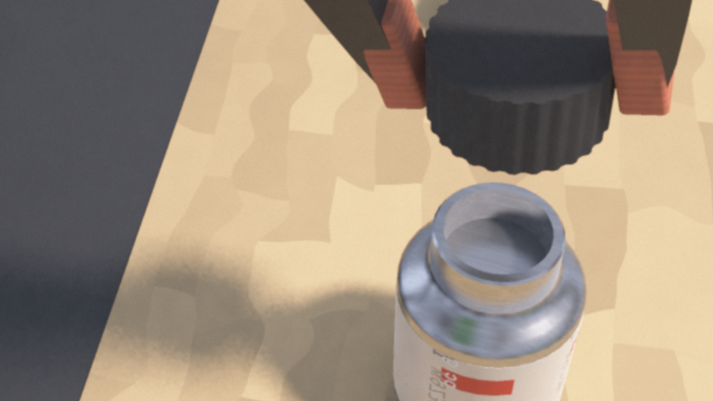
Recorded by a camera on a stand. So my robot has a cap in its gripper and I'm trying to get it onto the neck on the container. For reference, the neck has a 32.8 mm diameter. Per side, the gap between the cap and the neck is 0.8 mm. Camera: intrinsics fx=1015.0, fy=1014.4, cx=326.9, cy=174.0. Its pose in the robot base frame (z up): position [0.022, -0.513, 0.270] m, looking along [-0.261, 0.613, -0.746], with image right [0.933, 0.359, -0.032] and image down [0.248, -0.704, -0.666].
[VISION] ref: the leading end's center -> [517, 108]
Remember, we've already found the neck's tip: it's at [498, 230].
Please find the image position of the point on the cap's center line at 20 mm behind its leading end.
[522, 37]
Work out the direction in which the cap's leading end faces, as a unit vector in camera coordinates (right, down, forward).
[0.08, 0.67, 0.73]
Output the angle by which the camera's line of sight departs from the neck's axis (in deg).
39°
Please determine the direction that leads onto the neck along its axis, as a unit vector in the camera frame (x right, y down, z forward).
[0.03, 0.67, 0.75]
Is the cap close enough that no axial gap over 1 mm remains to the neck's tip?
No
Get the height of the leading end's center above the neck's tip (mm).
41 mm
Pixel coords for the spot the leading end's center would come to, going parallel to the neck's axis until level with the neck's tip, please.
[499, 225]
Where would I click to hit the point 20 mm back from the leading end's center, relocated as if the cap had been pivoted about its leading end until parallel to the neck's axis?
[527, 37]
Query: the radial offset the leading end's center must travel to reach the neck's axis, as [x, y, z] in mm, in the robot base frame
[0.1, -1.4, 0.0]
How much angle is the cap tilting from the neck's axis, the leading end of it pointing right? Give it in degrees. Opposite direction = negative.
3
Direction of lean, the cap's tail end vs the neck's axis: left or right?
Left
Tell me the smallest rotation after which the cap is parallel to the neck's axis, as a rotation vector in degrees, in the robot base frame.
[0, 3, 0]
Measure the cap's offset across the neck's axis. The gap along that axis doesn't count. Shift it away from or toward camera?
Toward
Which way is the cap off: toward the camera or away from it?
Away from the camera, 1 mm.
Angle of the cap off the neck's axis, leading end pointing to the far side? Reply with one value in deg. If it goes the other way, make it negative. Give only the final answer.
0
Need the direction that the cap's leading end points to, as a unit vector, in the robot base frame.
[0.05, 0.01, -1.00]
